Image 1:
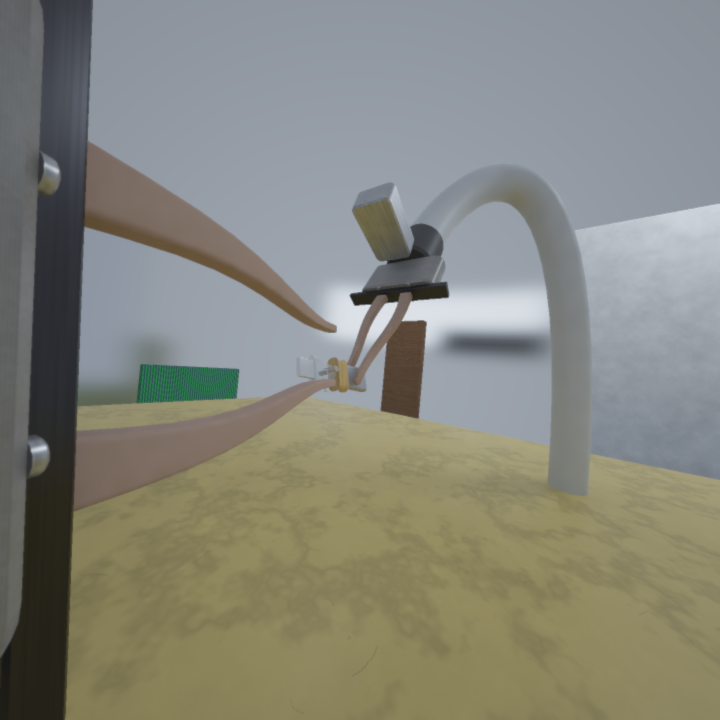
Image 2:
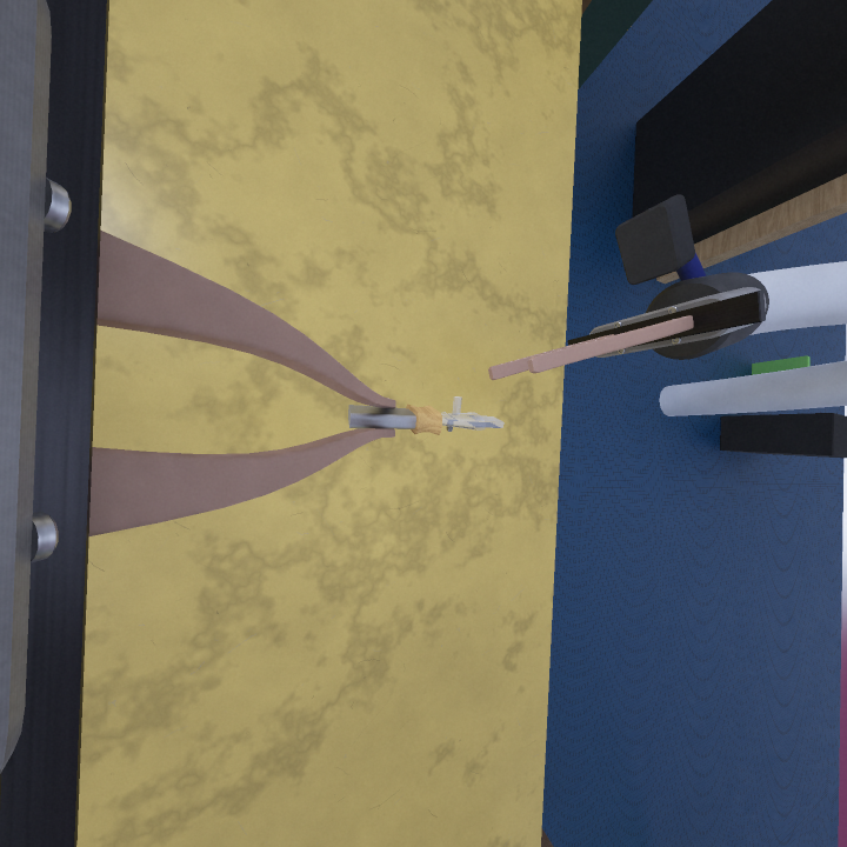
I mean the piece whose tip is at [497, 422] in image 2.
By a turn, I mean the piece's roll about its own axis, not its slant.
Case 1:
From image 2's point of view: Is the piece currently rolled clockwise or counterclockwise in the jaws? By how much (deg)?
Clockwise, 15 degrees
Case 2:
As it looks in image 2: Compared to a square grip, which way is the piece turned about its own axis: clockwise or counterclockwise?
Clockwise
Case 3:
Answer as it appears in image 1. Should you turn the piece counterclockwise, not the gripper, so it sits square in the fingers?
No
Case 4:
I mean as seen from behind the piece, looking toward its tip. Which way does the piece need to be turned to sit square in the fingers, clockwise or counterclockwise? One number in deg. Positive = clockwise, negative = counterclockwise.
-15
